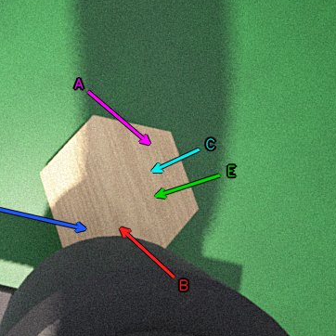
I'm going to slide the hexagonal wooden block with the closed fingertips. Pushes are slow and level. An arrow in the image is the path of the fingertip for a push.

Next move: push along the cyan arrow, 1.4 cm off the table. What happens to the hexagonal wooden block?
It slides along with almost no turn.
